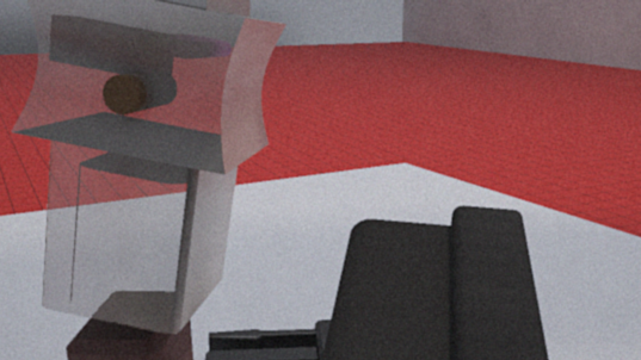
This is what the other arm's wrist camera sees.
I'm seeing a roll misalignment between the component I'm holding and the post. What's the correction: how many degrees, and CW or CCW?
3° CCW

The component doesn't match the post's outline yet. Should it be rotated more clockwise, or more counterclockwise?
It should be rotated more counterclockwise.

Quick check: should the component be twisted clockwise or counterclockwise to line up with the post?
counterclockwise

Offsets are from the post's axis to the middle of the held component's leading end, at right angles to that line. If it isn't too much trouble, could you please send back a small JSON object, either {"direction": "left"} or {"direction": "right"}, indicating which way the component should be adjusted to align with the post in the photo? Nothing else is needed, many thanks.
{"direction": "left"}

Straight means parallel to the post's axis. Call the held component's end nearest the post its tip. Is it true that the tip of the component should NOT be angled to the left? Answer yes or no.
yes

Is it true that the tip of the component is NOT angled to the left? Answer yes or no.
no

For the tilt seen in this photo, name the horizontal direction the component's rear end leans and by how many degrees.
Right, 11°
